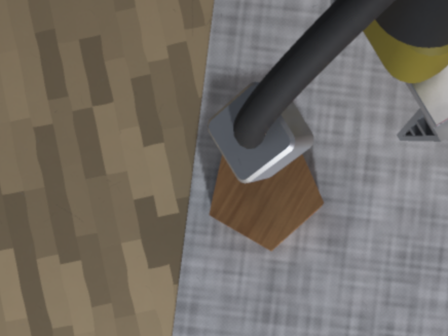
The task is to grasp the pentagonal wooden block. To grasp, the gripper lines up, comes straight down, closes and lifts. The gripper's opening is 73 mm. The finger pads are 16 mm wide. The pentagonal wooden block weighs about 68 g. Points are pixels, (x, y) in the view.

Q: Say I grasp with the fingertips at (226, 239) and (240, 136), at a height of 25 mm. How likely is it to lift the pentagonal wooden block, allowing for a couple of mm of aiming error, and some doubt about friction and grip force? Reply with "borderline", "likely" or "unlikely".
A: borderline
